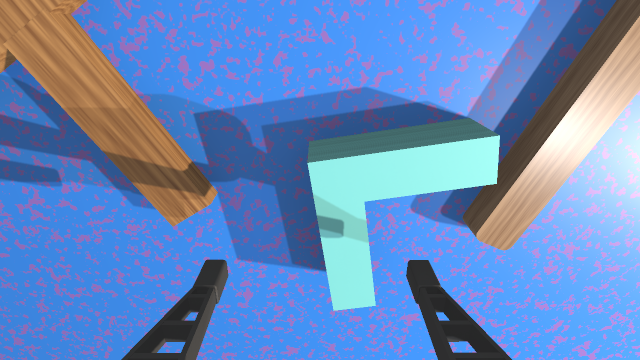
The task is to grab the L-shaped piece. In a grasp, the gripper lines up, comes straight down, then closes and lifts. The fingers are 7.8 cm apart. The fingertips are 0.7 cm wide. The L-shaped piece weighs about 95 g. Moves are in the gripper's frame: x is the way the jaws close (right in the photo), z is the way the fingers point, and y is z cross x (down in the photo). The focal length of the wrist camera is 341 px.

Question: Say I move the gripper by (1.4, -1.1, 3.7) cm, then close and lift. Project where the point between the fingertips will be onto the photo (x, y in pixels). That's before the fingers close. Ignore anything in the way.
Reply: (344, 206)

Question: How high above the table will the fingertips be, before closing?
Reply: 1.4 cm

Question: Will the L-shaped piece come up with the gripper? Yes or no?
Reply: Yes

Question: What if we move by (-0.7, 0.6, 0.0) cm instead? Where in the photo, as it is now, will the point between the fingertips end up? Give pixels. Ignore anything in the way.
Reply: (301, 279)

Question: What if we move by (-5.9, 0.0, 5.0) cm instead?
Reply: (213, 211)

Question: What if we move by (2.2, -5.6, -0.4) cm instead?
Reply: (378, 150)
